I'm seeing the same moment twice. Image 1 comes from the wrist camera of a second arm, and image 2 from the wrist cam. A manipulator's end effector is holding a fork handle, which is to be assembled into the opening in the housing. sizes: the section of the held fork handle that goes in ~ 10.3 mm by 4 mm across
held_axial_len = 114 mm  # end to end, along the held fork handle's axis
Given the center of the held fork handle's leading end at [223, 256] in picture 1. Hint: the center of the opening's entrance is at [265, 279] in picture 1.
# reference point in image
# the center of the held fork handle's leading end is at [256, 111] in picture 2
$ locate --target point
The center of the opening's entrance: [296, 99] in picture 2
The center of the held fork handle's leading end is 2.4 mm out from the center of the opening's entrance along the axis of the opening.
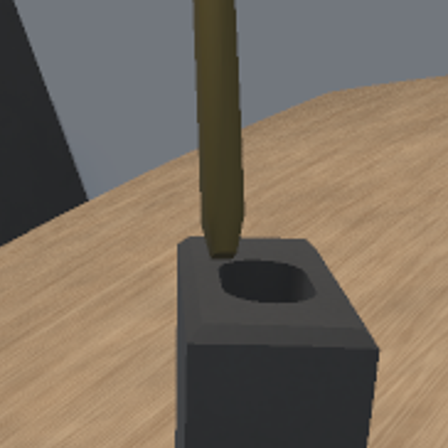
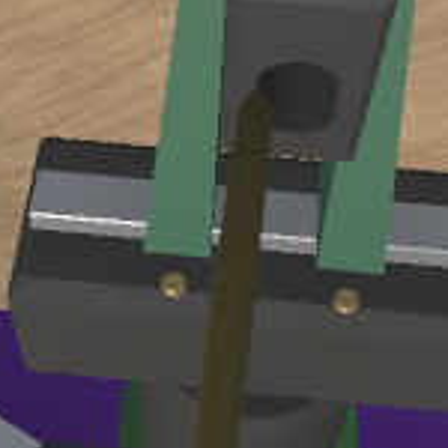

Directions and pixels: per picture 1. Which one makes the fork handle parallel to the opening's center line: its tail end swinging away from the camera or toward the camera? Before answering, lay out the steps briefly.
If it were straight, the fork handle would be seen about 75° from end-on
It's seen about 98° from end-on
Its tail end leans 98 - 75 = 23° away from the camera, so its leading end points toward the camera
Answer: Toward
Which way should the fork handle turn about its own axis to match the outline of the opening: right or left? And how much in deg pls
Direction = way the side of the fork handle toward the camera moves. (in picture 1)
Left, 2°
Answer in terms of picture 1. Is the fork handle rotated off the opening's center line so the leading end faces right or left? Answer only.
Right
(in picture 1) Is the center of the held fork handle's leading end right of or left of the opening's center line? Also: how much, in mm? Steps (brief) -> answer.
Leading end at [223, 256], opening at [265, 279]
Gap along the axis ≈ 2.4 mm
Pushed straight in, it lands at [222, 277]
Its miss has a component of 43.0 px left
Scale that way ≈ 9.36 px/mm
Offset = 43.0 / 9.36 = 4.6 mm
Answer: Left, 4.6 mm
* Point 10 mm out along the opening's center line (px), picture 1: [270, 189]
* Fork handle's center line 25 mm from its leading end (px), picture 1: [215, 40]
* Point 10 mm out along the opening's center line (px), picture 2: [291, 173]
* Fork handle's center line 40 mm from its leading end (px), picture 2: [224, 370]
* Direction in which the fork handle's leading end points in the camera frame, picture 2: [0.13, -0.61, 0.78]
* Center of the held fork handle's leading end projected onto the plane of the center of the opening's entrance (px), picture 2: [258, 94]
